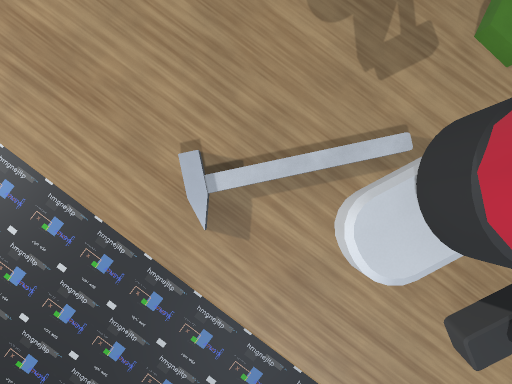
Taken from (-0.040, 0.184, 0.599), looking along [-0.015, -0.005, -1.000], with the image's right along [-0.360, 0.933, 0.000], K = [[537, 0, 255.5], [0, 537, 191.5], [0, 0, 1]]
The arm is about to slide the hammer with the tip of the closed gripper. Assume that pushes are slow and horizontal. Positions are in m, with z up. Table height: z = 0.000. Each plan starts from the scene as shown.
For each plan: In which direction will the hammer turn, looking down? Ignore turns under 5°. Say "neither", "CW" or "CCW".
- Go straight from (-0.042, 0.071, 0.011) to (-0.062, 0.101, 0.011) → CW
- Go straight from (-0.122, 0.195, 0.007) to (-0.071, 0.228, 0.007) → CW
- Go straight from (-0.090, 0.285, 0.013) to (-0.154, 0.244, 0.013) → CCW
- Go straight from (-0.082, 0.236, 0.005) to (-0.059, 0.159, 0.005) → CCW
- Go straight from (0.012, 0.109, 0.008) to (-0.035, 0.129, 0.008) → neither
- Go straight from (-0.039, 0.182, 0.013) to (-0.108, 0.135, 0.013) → CCW
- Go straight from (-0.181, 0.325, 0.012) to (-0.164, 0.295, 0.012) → neither
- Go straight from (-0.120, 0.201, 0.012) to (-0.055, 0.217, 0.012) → CW
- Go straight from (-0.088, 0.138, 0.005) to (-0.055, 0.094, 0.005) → CCW
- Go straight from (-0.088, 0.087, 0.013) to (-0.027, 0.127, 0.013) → CCW
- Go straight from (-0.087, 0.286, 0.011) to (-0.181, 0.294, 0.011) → CCW
